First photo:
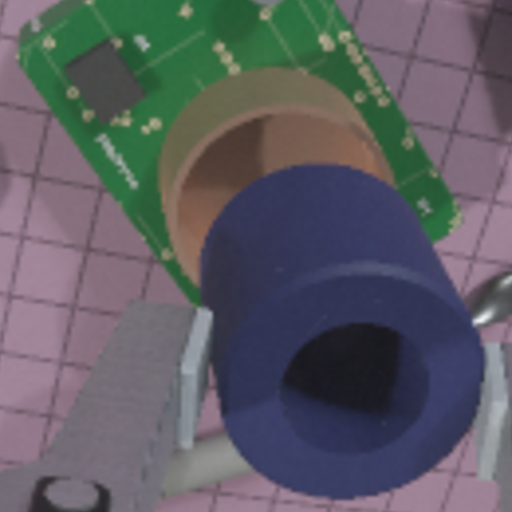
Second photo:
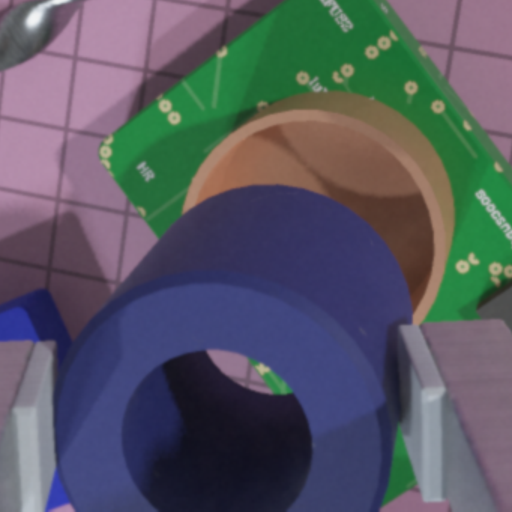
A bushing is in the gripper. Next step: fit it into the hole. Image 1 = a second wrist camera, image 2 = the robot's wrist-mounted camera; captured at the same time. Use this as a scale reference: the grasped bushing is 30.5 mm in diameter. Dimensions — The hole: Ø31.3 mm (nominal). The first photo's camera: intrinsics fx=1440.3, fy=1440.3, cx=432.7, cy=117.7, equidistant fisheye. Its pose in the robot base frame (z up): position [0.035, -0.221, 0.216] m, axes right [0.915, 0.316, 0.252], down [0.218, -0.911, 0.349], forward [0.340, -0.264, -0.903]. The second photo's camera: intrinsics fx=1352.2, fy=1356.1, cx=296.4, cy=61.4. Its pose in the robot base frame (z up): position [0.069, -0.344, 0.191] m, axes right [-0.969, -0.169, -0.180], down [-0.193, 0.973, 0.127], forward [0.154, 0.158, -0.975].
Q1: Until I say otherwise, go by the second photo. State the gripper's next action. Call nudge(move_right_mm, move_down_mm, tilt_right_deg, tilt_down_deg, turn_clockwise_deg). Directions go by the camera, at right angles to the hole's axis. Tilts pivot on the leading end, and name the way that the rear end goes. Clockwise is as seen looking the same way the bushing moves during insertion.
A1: nudge(0.0, -2.3, -2, -1, 0)
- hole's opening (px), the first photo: [283, 213]
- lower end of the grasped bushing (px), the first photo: [314, 272]
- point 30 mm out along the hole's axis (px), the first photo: [321, 309]
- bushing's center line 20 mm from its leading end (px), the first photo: [339, 343]
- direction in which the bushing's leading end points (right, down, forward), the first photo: [-0.22, -0.32, 0.92]
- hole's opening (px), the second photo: [310, 242]
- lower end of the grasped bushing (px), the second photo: [273, 320]
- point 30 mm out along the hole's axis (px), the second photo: [261, 316]
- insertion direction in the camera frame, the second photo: [0.18, -0.13, 0.98]
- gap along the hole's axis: 24.0 mm
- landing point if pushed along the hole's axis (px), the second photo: [310, 260]
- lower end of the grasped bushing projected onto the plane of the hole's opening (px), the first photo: [285, 198]
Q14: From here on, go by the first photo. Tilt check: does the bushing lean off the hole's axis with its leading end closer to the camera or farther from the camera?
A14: farther
